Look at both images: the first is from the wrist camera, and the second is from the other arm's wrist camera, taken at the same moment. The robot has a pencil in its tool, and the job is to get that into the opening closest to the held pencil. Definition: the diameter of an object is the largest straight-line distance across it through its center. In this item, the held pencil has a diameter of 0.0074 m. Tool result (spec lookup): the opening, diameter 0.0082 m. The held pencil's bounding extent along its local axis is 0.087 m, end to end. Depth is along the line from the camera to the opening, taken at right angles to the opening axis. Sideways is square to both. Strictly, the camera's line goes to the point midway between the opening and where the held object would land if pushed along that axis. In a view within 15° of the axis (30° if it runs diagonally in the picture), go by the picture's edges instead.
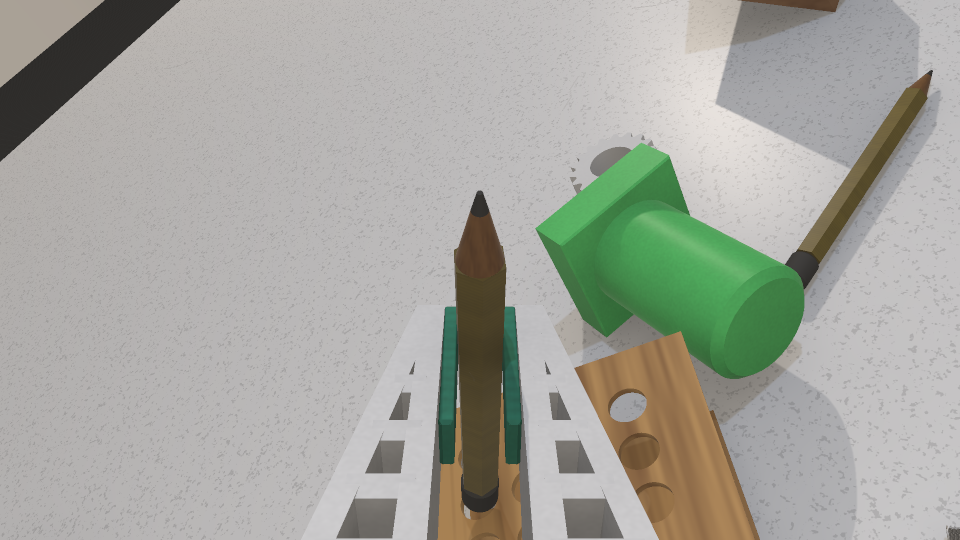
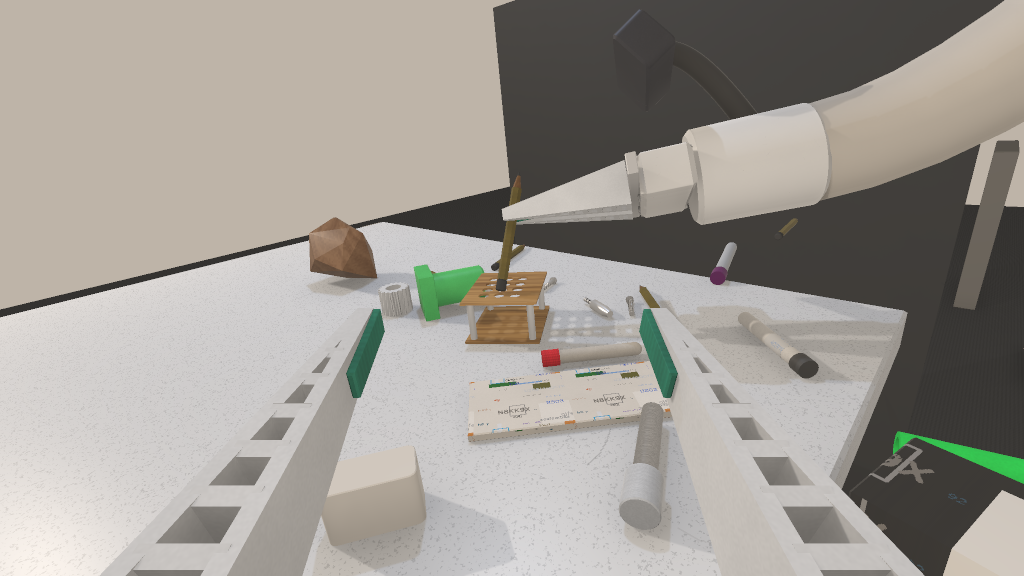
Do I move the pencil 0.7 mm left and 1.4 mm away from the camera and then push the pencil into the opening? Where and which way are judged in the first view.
Not yet. Tilt the pencil's tail end 15° left and 21° away from the camera, pivoting on its leading end. Then make that move, and push it straight in.
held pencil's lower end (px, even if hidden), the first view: (479, 496)
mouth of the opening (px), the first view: (478, 501)
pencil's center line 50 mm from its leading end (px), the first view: (479, 362)
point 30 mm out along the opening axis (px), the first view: (410, 419)
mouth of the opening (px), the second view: (499, 295)
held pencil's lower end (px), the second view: (500, 291)
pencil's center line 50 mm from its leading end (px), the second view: (511, 222)
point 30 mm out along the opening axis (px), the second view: (494, 255)
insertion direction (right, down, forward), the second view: [0.10, 0.93, 0.35]
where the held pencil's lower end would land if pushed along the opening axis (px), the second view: (500, 294)
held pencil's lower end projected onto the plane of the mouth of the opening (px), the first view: (485, 502)
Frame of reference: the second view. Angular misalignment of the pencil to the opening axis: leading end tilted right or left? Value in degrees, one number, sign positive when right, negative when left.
-15
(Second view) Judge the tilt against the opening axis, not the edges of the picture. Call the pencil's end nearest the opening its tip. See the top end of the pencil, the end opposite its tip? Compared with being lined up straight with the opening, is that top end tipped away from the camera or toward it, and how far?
Away from the camera, 21 degrees.
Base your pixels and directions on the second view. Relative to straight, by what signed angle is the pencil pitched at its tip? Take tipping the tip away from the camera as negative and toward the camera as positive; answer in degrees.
+21°
